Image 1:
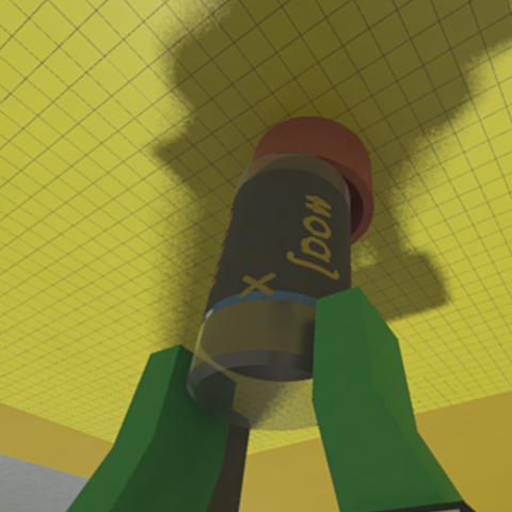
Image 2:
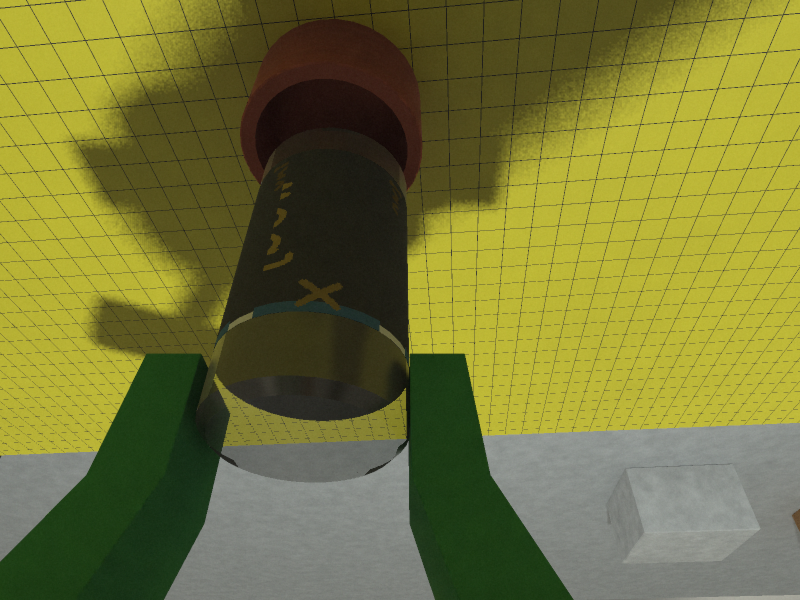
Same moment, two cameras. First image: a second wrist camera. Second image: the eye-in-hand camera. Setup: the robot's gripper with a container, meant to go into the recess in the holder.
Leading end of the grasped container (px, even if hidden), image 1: (294,196)
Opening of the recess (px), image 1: (309,210)
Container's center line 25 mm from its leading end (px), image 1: (287,251)
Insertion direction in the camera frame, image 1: [0.00, -0.75, 0.66]
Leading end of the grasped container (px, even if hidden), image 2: (336,186)
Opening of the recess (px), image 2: (332,152)
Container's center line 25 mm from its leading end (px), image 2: (327,255)
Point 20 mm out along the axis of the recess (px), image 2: (324,204)
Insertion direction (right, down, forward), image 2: [0.00, -0.75, 0.66]
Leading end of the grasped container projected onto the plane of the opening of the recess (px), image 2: (337,182)
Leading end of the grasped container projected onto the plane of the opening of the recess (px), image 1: (294,192)
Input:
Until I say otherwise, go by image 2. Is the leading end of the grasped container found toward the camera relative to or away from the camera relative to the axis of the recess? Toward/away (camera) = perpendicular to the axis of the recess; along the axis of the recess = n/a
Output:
Away
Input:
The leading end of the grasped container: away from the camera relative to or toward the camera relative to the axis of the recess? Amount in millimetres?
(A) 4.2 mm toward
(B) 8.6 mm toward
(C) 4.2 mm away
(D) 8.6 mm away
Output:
D
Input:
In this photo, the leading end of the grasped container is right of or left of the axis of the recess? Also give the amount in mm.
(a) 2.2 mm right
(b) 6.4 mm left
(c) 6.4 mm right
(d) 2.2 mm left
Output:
a
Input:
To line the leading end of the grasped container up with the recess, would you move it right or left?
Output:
Left
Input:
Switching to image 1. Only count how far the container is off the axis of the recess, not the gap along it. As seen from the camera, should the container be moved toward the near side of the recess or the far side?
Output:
far
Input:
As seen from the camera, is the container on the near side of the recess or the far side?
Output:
near
